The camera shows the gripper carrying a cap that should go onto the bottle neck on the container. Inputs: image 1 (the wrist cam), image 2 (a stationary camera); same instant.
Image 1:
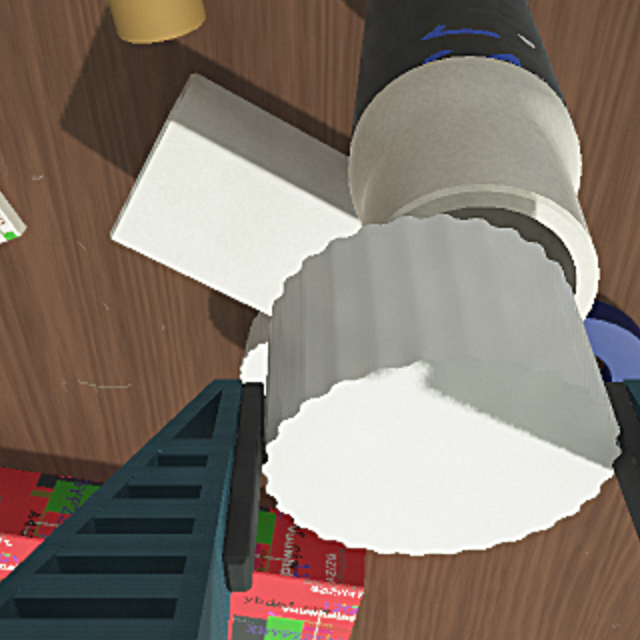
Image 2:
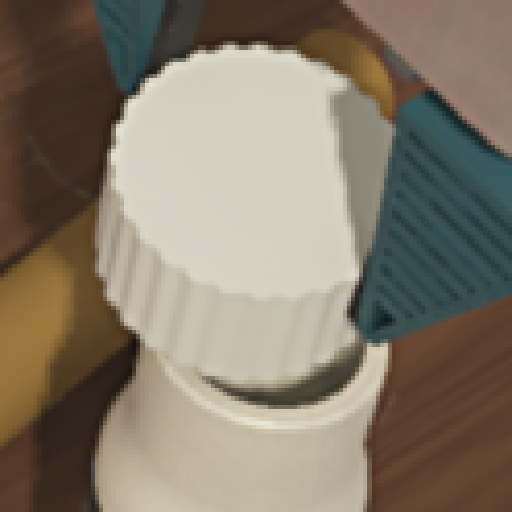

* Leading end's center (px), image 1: (419, 330)
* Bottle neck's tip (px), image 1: (475, 289)
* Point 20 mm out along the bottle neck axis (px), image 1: (490, 420)
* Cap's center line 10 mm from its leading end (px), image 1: (430, 405)
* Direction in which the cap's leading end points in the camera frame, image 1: [-0.02, -0.68, 0.73]
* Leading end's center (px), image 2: (238, 253)
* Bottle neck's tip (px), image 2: (269, 328)
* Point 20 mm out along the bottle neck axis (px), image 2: (300, 213)
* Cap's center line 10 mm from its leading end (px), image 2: (251, 206)
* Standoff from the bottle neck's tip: 7 mm
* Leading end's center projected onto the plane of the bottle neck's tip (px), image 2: (228, 293)
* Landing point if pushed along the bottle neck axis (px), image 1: (419, 289)

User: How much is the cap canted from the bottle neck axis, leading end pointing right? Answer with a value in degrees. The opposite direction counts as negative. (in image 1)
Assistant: -4.5

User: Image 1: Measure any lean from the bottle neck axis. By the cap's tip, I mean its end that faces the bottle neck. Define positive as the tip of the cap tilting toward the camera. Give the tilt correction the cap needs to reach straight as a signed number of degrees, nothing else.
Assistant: -7.6

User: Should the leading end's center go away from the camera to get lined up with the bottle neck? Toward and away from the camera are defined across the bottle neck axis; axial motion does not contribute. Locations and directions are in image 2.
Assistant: No

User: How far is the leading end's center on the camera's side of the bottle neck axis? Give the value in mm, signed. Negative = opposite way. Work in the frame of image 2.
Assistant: -3

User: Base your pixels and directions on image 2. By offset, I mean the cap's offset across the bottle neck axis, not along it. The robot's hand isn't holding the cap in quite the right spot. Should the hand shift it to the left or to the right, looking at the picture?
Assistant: It should shift it to the right.

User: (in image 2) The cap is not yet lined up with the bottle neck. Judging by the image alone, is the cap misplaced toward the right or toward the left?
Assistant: Toward the left
